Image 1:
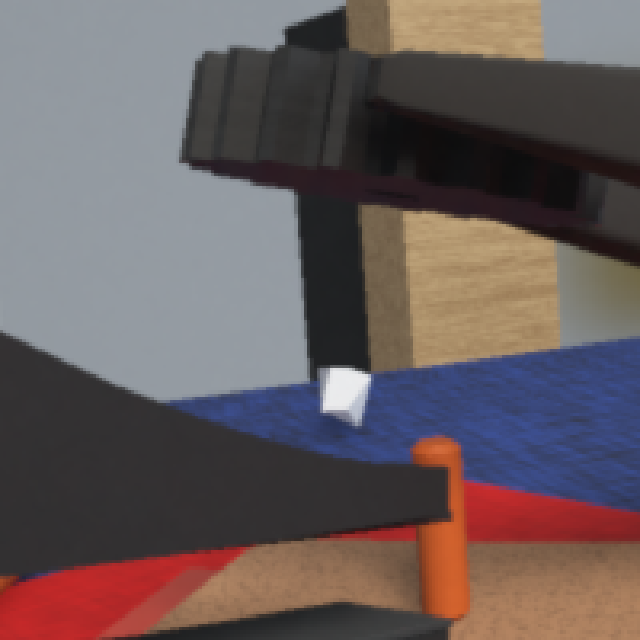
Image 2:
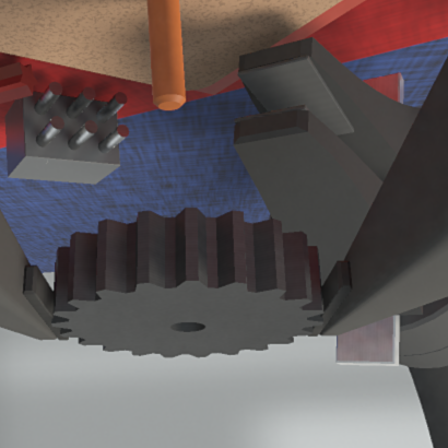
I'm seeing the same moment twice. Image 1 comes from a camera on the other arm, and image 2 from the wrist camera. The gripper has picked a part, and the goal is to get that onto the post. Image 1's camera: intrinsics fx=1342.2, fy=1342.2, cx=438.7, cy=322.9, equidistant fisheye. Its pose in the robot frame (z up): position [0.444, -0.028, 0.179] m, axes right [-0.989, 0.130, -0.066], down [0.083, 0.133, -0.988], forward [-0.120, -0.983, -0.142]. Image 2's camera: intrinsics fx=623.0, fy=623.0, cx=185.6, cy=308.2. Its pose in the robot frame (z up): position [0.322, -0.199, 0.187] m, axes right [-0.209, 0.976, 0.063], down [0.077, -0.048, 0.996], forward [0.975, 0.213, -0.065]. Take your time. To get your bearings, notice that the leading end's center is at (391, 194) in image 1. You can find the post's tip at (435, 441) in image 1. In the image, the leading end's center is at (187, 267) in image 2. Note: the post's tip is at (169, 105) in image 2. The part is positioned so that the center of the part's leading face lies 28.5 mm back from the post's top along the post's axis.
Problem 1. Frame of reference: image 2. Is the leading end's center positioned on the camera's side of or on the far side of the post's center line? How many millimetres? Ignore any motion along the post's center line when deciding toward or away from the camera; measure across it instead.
far side, 4 mm
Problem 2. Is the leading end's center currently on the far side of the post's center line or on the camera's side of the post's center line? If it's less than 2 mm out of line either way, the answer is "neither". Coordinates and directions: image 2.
far side
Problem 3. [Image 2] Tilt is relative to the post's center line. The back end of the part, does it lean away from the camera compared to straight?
No
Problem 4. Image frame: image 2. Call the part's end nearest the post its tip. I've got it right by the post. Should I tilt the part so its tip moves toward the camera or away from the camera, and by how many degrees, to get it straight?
Tip toward the camera, 14.0°
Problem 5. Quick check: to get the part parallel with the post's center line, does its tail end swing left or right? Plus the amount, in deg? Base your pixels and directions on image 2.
right, 2.7 deg
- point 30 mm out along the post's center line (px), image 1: (417, 178)
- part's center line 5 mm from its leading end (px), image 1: (398, 149)
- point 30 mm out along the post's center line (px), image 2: (180, 273)
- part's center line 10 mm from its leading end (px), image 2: (187, 320)
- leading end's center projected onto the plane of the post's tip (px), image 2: (177, 113)
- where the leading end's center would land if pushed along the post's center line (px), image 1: (409, 447)
